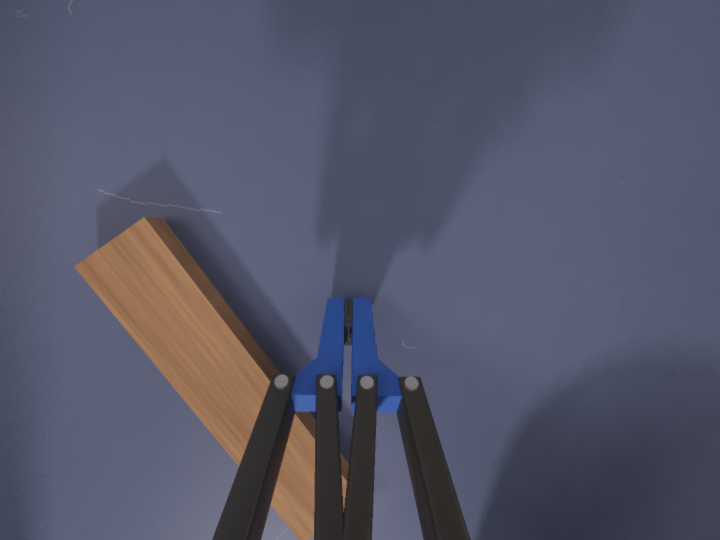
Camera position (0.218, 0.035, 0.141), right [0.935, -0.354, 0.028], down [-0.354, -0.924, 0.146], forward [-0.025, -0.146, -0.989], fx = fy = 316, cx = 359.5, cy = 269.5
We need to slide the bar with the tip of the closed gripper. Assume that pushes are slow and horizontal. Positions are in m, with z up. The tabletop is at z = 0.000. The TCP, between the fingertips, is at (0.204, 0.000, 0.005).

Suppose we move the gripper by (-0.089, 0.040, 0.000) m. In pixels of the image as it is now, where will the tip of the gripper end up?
(123, 296)

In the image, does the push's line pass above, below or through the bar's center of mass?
Above it

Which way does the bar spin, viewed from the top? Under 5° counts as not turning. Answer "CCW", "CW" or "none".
CCW

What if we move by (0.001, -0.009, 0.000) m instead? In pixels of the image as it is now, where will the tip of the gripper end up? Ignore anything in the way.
(357, 326)

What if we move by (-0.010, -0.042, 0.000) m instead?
(361, 397)

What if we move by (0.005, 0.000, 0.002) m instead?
(358, 305)
